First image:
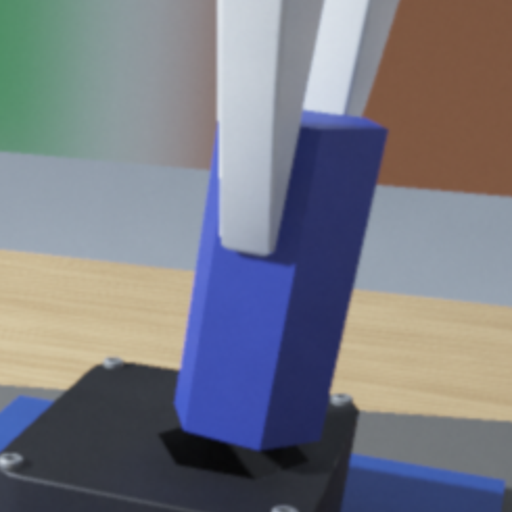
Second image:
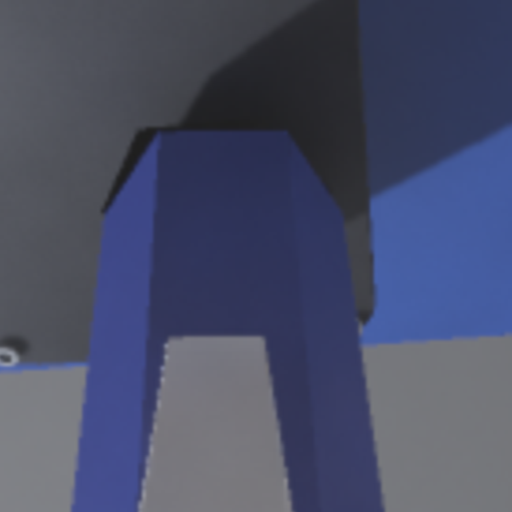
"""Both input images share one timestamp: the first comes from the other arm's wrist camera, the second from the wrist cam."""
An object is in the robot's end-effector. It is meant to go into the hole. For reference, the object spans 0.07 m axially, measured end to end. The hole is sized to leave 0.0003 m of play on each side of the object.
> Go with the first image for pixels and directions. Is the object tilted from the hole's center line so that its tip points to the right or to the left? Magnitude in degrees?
left, 3 degrees
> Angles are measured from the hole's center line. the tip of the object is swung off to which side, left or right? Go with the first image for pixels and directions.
left
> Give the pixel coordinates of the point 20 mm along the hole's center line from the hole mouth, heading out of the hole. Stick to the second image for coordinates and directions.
x=211, y=292
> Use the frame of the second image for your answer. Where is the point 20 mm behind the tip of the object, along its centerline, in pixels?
x=224, y=305
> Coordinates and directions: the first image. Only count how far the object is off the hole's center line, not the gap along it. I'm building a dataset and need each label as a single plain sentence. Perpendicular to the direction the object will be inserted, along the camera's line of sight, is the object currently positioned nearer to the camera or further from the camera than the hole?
It is positioned further from the camera.
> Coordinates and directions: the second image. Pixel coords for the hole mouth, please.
x=214, y=201
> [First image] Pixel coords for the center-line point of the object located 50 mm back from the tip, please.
x=284, y=210
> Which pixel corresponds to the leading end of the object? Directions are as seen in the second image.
x=223, y=215
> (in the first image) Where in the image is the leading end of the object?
x=245, y=421
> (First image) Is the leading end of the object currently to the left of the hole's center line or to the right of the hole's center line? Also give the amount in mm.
right, 2.3 mm
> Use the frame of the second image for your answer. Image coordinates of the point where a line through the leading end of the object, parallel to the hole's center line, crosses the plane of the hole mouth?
x=224, y=189
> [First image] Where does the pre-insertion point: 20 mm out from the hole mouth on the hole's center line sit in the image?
x=242, y=369
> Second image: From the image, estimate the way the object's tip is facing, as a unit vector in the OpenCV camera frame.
[-0.01, -0.68, 0.74]
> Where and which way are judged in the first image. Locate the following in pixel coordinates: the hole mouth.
x=232, y=447
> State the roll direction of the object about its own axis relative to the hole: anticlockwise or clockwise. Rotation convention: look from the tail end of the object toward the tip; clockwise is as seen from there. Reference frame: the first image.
clockwise
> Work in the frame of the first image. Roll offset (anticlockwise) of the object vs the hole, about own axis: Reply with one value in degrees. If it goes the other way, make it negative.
-8
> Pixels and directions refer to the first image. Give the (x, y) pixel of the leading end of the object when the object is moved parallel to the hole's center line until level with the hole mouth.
x=242, y=444
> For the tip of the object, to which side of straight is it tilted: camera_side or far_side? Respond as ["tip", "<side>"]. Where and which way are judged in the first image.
["tip", "camera_side"]
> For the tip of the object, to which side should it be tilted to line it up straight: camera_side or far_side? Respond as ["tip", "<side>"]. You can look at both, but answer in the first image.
["tip", "far_side"]
